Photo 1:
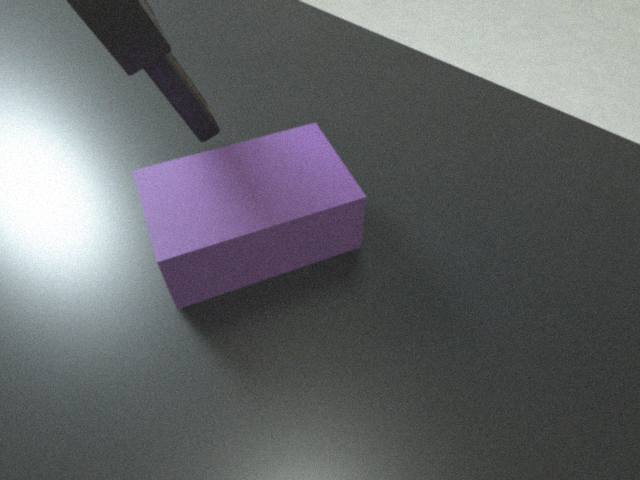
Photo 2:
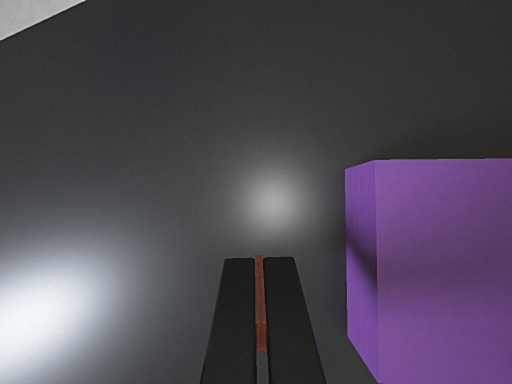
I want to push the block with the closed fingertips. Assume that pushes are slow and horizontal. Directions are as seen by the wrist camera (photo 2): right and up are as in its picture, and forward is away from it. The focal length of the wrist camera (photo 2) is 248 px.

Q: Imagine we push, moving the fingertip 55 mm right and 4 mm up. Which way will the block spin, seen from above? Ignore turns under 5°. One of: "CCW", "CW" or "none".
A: none

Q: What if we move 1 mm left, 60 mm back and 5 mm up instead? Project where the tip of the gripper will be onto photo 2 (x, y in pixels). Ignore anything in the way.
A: (257, 343)

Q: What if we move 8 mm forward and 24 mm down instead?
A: (258, 315)

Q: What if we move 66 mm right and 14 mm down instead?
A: (422, 301)

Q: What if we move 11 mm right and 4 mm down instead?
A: (285, 277)
